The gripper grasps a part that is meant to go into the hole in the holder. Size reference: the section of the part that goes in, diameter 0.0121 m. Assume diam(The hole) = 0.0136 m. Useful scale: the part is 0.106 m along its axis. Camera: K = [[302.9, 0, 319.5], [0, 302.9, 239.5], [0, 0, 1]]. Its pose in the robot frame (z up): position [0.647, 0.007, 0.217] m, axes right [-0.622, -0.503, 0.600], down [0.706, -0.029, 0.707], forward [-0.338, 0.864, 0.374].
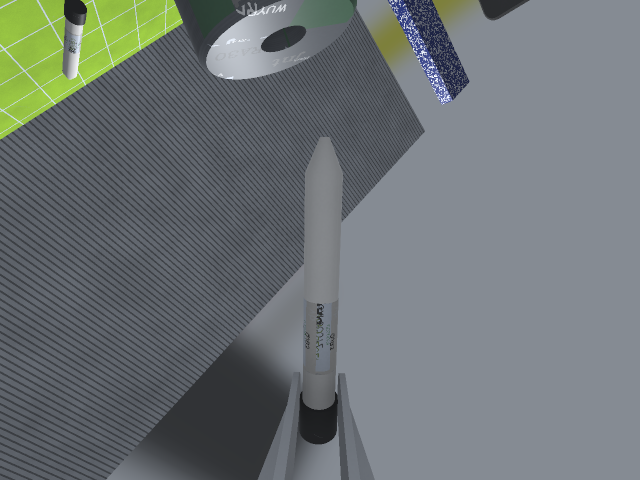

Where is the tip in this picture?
(324, 137)
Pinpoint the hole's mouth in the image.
(283, 39)
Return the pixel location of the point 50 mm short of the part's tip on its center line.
(321, 289)
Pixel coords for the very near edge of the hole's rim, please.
(279, 29)
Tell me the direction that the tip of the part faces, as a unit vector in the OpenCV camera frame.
[0.02, -0.98, -0.21]
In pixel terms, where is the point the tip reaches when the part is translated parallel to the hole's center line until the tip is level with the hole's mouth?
(292, 40)
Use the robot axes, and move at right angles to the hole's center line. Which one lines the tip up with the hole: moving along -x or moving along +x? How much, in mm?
+x, 3.1 mm
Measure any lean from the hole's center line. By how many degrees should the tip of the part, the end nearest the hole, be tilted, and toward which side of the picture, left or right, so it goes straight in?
21° to the left
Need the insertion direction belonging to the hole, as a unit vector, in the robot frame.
[-0.36, 0.00, -0.93]
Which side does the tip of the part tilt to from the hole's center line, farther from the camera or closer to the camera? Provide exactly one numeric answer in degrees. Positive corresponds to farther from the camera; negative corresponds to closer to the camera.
+3
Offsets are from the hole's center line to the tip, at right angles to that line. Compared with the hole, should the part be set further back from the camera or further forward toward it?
Further forward
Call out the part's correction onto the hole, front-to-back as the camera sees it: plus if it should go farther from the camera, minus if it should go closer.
-2.8 mm
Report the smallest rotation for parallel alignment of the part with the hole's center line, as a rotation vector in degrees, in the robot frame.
[9, -19, -3]
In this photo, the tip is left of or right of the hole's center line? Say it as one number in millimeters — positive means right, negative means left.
+2.2
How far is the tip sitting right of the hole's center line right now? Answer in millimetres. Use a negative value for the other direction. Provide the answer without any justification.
+2.2
